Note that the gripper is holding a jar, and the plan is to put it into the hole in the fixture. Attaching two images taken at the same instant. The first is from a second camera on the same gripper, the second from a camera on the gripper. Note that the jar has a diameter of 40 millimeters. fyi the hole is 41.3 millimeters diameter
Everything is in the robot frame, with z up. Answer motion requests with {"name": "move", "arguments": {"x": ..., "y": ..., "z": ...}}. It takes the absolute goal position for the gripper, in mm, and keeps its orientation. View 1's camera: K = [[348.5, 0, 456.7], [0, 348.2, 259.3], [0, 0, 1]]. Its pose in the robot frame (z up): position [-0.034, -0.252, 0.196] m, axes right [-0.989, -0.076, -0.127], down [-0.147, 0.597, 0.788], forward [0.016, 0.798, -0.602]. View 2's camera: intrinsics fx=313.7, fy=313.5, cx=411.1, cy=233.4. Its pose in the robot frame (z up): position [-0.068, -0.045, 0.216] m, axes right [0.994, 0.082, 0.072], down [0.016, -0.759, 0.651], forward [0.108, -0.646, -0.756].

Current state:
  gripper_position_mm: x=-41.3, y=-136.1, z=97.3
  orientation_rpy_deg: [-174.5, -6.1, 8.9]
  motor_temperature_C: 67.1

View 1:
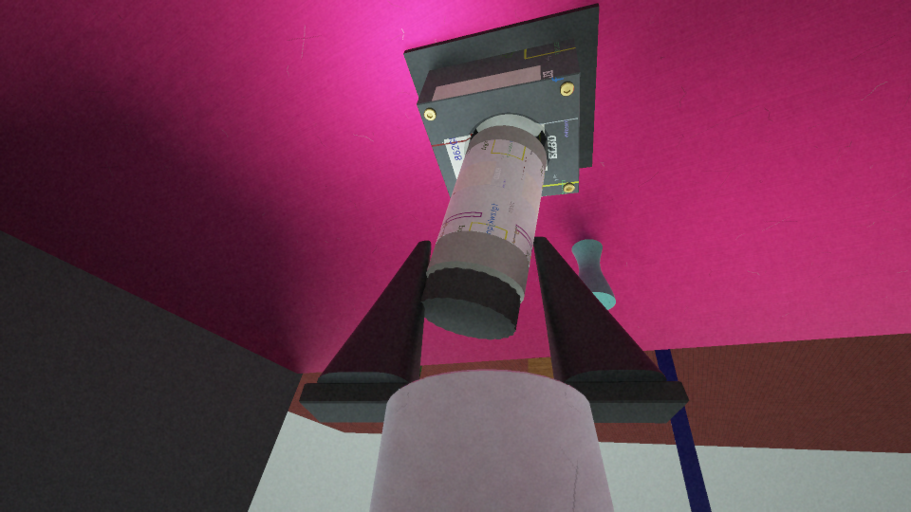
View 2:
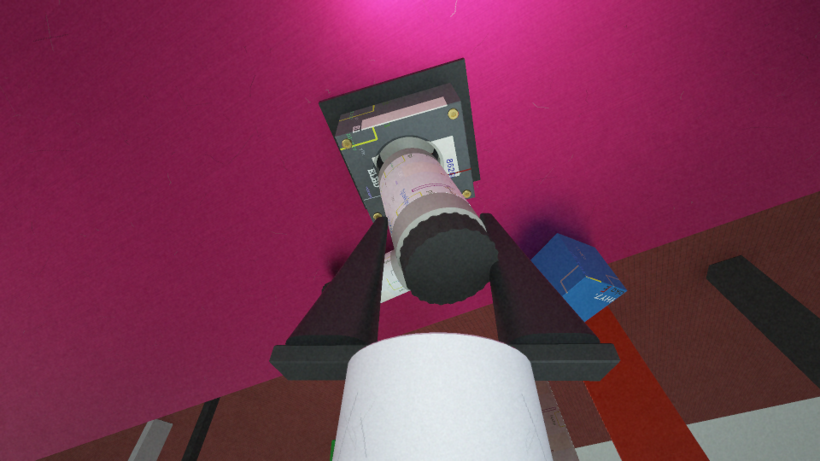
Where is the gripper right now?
x=-41.3, y=-136.1, z=97.3
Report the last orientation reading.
[-174.5, -6.1, 8.9]
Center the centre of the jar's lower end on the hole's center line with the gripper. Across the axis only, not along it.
{"name": "move", "arguments": {"x": -41.8, "y": -133.4, "z": 97.3}}
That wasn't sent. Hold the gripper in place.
{"name": "move", "arguments": {"x": -41.3, "y": -136.1, "z": 97.3}}
